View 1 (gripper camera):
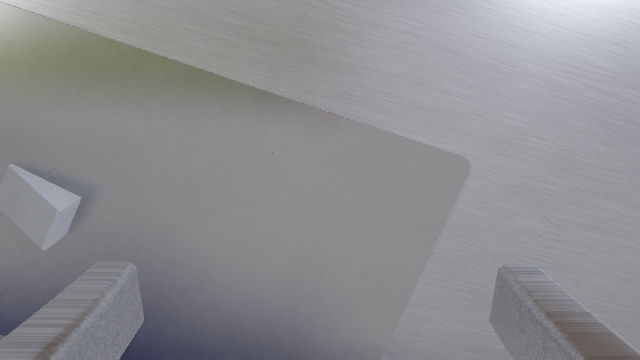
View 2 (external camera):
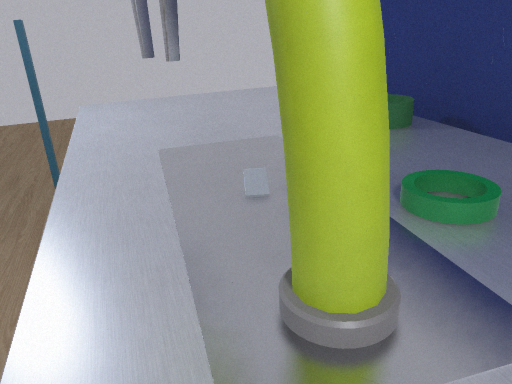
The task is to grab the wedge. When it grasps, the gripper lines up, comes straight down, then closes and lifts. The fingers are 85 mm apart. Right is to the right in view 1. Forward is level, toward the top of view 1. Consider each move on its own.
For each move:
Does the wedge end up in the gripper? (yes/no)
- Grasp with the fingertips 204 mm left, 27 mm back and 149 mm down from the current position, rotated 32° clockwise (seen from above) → no
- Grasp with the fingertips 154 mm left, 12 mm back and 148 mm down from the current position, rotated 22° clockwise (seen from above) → no
